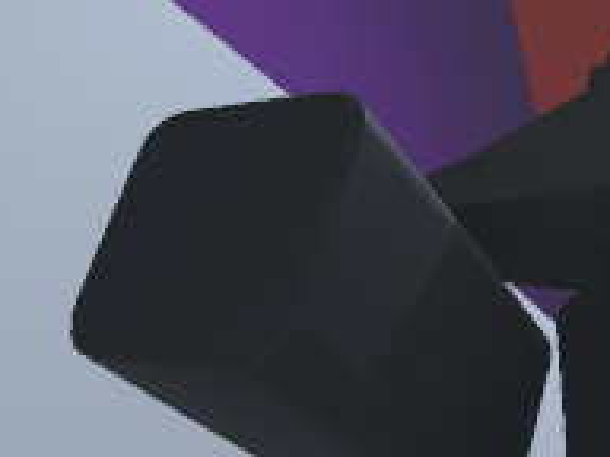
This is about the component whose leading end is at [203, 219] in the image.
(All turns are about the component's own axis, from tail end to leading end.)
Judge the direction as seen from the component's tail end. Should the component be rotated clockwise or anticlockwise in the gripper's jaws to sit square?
clockwise
